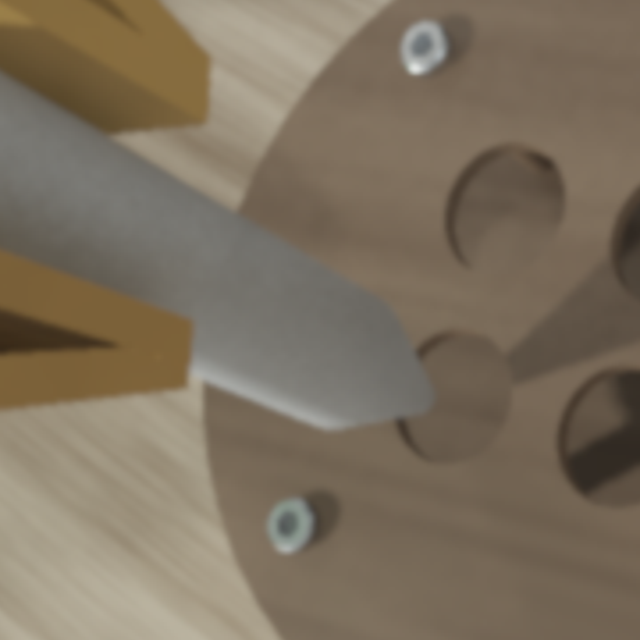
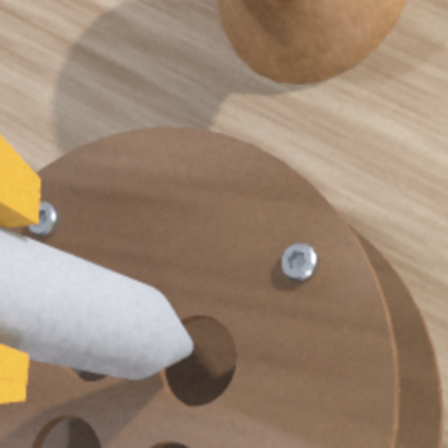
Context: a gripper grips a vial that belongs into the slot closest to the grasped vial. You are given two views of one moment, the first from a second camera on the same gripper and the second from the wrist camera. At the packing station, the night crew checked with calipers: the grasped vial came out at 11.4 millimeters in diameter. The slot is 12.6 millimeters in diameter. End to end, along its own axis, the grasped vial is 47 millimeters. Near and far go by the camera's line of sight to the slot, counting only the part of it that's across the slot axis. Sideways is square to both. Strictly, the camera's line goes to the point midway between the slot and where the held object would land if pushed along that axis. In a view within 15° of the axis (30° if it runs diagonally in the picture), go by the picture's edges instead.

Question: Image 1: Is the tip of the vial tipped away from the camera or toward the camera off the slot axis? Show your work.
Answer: If it were straight, the vial would be seen about 38° from end-on
It's seen about 40° from end-on
Its tail end leans 40 - 38 = 2° away from the camera, so its tip points toward the camera
So: toward

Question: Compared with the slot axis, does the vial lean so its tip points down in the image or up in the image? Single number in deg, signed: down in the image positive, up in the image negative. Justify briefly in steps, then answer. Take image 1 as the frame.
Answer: Tip at (421, 398)
30 mm back along its center line: (141, 258)
If it were straight, that would be at (143, 284)
The difference has a component of 23.3 px up in the image
At about 15.53 px/mm, that's 23.3 / 15.53 = 1.5 mm
Its tail end leans asin(1.5 / 30) = 3° that way, so its tip points down in the image
So: 3

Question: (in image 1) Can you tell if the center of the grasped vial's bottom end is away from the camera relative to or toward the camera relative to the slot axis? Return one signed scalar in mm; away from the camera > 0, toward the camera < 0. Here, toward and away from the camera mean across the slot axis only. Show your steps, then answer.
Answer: Image 1: tip at (421, 398), slot at (451, 396)
Image 2: tip at (183, 346), slot at (195, 360)
Let g be the gap along the axis, d the offset away from image 1's camera, and s the offset downward in image 1
s ≈ 1.2 mm
In image 1 it looks 2.3 mm out along the axis: 0.59 g + 0.8 d - 0.01 s = 2.3
In image 2 it looks 2.1 mm out along the axis: 0.57 g - 0.82 d - 0.01 s = 2.1
Solving: g = 3.8 mm, d = 0.1 mm
So: 0.1
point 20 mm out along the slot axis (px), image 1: (299, 331)
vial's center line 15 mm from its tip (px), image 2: (108, 324)
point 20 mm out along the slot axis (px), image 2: (96, 323)
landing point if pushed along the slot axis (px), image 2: (199, 352)
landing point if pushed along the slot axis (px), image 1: (446, 408)
